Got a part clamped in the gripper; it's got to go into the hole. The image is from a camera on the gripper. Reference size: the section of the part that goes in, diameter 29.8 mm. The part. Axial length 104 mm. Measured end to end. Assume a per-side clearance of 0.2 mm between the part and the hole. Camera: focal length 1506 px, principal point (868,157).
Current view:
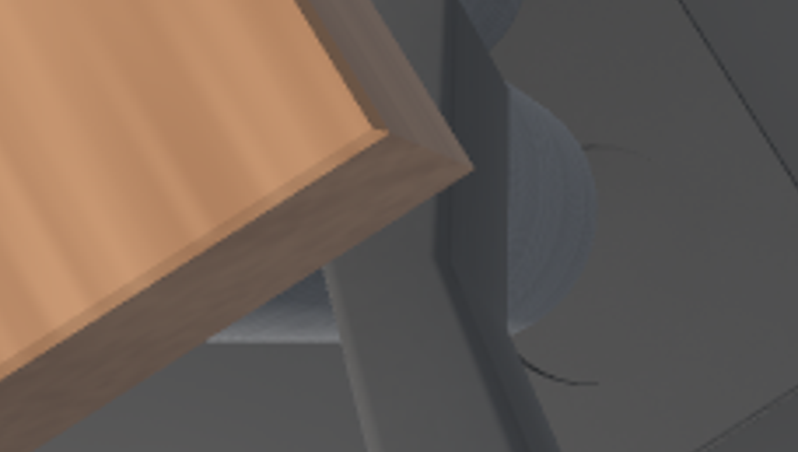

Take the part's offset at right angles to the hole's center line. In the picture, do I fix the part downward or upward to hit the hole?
Fix it downward in the picture.
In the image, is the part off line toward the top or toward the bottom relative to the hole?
Toward the top
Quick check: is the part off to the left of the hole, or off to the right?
It's off to the left.
